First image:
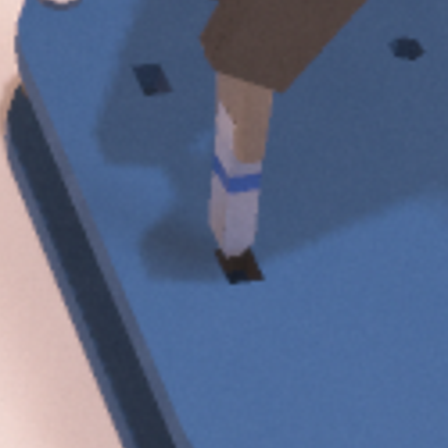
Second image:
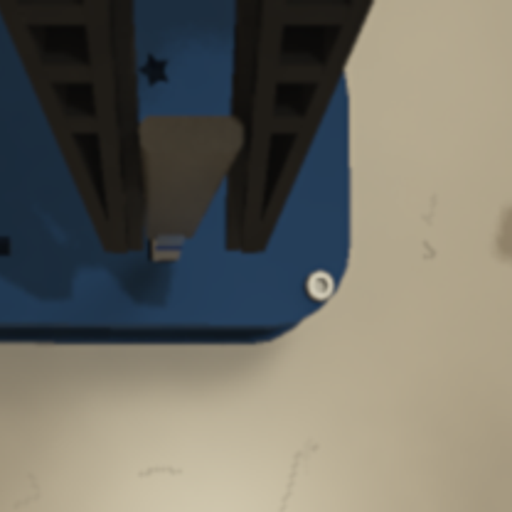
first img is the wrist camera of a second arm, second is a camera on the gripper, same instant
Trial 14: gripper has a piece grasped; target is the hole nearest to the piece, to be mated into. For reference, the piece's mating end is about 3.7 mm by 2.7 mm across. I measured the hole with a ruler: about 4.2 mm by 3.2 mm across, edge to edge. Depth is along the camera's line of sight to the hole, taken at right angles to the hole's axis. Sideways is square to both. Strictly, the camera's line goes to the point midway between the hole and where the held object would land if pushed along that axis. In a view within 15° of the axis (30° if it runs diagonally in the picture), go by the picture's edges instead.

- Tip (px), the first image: (229, 250)
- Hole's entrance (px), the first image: (239, 264)
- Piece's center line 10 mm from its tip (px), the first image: (238, 153)
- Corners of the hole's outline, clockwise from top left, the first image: (213, 250), (249, 245), (265, 279), (229, 284)
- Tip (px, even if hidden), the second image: (164, 254)
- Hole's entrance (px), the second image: (161, 250)
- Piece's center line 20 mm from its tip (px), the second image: (174, 210)
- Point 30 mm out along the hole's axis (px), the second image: (208, 173)
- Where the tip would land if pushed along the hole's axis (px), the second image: (162, 257)
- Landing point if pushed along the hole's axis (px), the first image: (226, 266)

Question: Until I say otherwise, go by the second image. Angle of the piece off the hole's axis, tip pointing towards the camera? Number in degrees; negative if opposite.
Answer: -5.2

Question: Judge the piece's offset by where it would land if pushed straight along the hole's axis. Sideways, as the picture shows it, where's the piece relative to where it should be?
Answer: Too far right

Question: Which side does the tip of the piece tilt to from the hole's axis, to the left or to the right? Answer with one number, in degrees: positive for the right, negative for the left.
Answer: +5.2

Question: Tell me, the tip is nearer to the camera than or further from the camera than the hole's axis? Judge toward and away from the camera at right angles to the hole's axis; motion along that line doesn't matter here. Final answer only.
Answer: Nearer

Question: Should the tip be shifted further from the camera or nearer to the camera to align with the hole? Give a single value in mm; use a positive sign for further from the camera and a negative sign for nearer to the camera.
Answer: +1

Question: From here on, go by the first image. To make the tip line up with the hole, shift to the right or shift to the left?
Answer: Right
